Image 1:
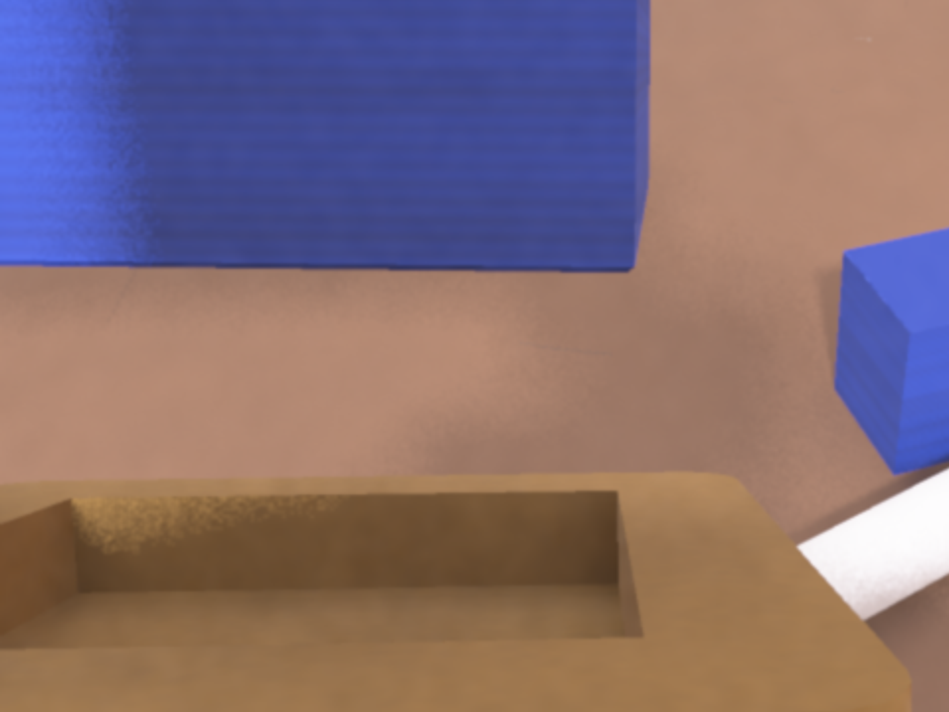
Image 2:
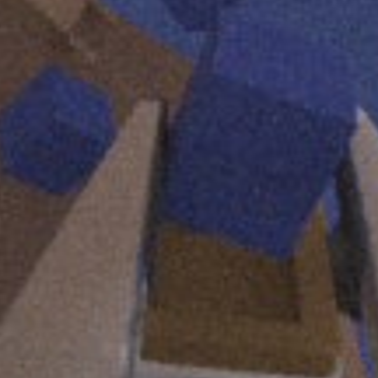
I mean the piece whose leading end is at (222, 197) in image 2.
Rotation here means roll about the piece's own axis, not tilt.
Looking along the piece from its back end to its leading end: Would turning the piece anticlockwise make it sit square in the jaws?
yes
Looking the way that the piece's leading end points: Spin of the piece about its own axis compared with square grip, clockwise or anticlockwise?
clockwise
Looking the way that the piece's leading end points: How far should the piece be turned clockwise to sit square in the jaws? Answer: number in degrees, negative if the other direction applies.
-2.5
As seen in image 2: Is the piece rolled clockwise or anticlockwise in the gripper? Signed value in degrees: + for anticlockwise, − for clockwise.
-2.5
